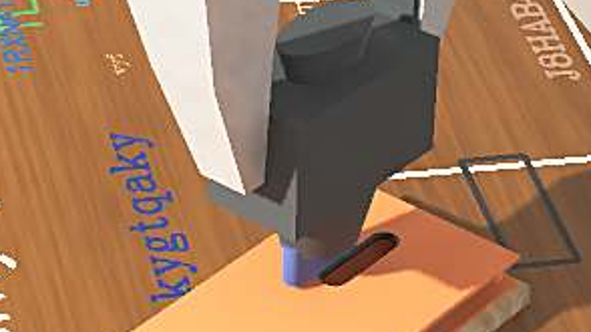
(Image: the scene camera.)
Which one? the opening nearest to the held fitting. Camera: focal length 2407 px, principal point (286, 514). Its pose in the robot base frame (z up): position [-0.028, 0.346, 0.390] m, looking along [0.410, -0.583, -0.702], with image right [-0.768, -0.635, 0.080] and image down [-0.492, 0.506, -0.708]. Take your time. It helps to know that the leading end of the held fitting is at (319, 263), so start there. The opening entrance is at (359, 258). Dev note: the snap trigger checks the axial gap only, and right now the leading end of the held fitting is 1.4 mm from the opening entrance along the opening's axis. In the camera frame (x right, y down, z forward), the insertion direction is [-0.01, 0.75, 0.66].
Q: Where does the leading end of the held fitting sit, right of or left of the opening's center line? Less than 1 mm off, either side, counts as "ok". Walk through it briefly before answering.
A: Tip at (319, 263), opening at (359, 258)
Gap along the axis ≈ 1.4 mm
Pushed straight in, it lands at (318, 268)
Its miss has a component of 40.5 px left
Scale that way ≈ 3.98 px/mm
Offset = 40.5 / 3.98 = 10.2 mm
So: left
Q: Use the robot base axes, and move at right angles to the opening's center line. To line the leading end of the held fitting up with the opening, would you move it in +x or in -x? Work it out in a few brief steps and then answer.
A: Move right ≈ 10.2 mm, along [-0.79, -0.61, 0.07]
Move away from the camera ≈ 4.6 mm, along [0.61, -0.79, -0.05]
x: 10.2 × -0.79 + 4.6 × 0.61 = -5.3 mm
So: -x
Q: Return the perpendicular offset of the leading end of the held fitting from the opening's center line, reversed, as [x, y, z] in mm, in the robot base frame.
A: [-5.2, -9.9, 0.5]
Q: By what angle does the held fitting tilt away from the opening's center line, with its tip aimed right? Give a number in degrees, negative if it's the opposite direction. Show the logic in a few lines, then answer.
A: Tip at (319, 263)
50 mm back along its center line: (324, 89)
If it were straight, that would be at (323, 90)
The difference has a component of 1.1 px right
At about 4.23 px/mm, that's 1.1 / 4.23 = 0.3 mm
Its back end leans asin(0.3 / 50) = 0° that way
So: 0
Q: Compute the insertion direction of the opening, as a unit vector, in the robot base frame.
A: [-0.09, 0.00, -1.00]
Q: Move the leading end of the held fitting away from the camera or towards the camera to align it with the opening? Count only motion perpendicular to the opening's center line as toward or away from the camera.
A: away
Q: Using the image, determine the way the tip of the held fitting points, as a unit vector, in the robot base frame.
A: [-0.09, 0.01, -1.00]
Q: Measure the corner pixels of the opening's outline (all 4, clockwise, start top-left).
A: (318, 277), (381, 231), (400, 240), (337, 286)
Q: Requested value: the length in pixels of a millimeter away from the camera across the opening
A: 2.3
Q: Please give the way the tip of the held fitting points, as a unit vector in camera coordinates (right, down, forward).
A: [-0.02, 0.75, 0.66]
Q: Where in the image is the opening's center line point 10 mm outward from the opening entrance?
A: (360, 225)
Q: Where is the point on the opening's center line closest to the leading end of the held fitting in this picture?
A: (359, 254)
